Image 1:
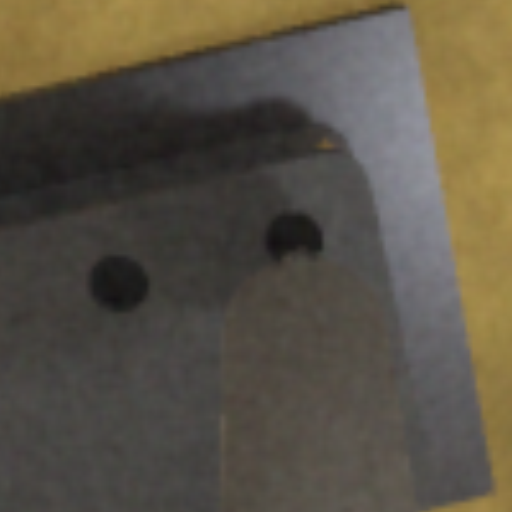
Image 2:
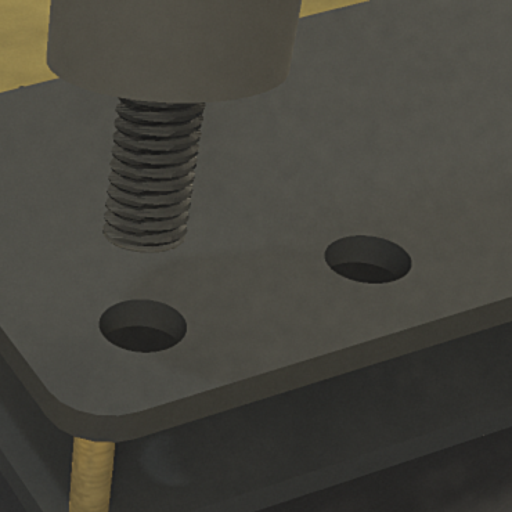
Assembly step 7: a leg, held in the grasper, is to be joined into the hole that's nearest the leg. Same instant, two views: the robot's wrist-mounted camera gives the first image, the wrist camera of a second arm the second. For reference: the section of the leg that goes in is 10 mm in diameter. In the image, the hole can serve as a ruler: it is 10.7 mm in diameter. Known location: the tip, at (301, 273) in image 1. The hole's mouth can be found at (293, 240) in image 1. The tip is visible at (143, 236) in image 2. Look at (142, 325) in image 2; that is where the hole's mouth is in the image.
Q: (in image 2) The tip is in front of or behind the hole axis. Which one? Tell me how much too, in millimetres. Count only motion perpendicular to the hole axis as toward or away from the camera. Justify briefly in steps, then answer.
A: Image 2: tip at (143, 236), hole at (142, 325)
Image 1: tip at (301, 273), hole at (293, 240)
Let g be the gap along the axis, d the offset away from image 2's camera, and s the offset to the right in image 2
s ≈ -1.0 mm
In image 2 it looks 10.5 mm out along the axis: 0.79 g + 0.61 d = 10.5
In image 1 it looks -0.5 mm across the axis (right is positive): -0.61 d - 0.8 s = -0.5
Solving: g = 11.6 mm, d = 2.1 mm
Answer: behind, 2.1 mm
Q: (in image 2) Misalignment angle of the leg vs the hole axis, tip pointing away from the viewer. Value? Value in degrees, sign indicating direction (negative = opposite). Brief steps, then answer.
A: Tip at (143, 236)
20 mm back along its center line: (165, 67)
If it were straight, that would be at (160, 79)
The difference has a component of 14.9 px away from the viewer
At about 4.44 px/mm, that's 14.9 / 4.44 = 3.4 mm
Its back end leans asin(3.4 / 20) = 10° that way, so its tip points toward the viewer
Answer: -10
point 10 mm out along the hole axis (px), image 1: (299, 257)
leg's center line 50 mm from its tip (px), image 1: (312, 435)
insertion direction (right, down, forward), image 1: [-0.18, -0.49, 0.86]
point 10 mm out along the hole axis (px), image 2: (150, 257)
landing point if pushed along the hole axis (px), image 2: (135, 313)
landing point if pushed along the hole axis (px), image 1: (294, 253)
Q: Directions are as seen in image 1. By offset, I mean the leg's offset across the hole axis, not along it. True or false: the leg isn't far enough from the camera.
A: False
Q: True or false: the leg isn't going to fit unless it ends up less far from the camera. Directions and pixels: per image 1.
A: True
